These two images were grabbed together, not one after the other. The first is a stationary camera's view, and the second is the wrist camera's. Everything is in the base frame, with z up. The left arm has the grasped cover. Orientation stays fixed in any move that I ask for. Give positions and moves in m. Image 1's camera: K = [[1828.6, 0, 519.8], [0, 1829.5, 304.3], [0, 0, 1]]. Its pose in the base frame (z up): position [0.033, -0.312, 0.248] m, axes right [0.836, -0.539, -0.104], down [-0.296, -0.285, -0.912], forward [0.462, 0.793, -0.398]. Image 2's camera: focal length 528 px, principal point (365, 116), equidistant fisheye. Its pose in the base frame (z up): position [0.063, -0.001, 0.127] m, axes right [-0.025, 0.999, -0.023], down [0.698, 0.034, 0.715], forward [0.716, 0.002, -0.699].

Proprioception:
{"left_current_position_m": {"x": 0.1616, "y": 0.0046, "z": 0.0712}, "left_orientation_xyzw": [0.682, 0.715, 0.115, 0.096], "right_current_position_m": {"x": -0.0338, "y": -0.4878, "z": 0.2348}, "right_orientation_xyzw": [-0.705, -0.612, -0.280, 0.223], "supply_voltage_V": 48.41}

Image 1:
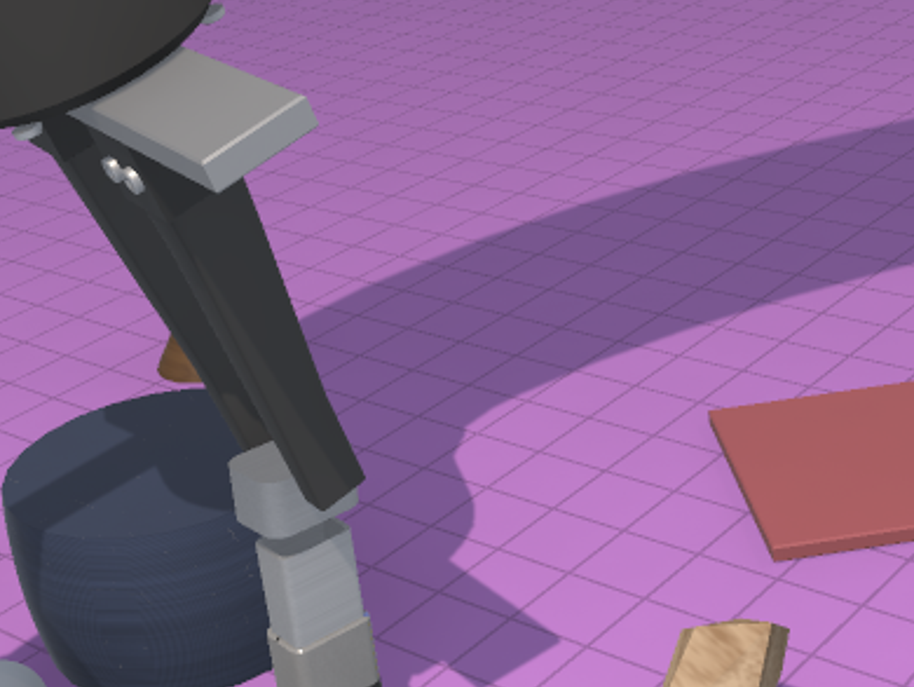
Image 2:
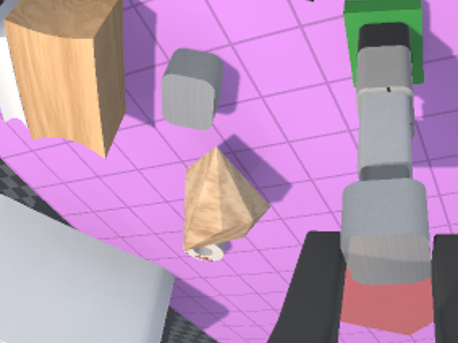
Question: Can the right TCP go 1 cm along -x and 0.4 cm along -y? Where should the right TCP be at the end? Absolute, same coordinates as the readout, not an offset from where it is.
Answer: {"x": -0.0438, "y": -0.4918, "z": 0.2348}

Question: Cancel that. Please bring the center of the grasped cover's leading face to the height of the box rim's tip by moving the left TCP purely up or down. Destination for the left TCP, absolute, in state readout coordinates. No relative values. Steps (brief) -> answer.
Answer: Now at {"x": 0.1616, "y": 0.0046, "z": 0.0712}
Move by {"x": 0.0000, "y": 0.0000, "z": -0.0060}
x: 0.1616 + 0.0000 = 0.1616
y: 0.0046 + 0.0000 = 0.0046
z: 0.0712 - 0.0060 = 0.0652
=> {"x": 0.1616, "y": 0.0046, "z": 0.0652}
